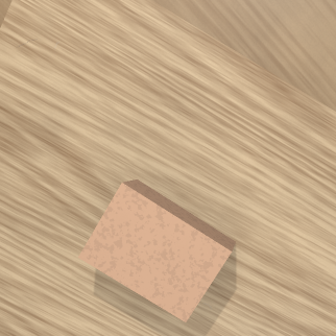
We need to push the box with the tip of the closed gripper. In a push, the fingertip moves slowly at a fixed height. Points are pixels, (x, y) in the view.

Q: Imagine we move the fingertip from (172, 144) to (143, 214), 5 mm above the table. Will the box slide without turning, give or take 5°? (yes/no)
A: no
